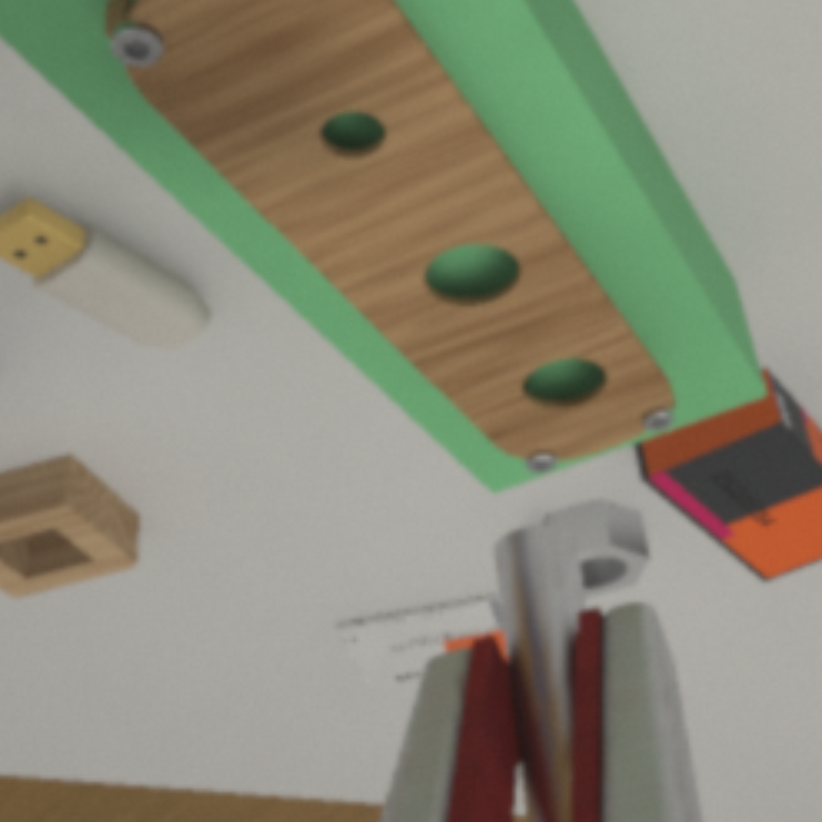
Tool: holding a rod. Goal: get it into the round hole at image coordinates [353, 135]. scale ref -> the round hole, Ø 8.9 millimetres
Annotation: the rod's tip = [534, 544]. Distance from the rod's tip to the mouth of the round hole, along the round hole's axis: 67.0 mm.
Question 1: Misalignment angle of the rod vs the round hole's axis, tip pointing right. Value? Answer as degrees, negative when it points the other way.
0

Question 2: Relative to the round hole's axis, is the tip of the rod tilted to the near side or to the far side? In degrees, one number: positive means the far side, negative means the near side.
-2

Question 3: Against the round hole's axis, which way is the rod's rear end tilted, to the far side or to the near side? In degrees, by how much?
far side, 2°

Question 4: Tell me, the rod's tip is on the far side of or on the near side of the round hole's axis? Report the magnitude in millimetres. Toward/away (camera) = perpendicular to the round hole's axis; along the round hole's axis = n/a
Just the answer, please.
near side, 3.7 mm

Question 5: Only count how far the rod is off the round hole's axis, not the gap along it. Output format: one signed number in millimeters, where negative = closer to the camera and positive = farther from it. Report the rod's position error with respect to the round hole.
-3.7
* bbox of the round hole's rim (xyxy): [319, 111, 385, 158]
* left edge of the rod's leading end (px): [493, 549]
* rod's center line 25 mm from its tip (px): [568, 780]
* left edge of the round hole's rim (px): [320, 138]
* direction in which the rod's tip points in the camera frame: [-0.16, -0.80, 0.58]
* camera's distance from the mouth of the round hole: 19.0 cm
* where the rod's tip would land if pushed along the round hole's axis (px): [472, 105]
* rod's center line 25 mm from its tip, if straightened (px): [568, 778]
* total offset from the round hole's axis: 16.7 mm
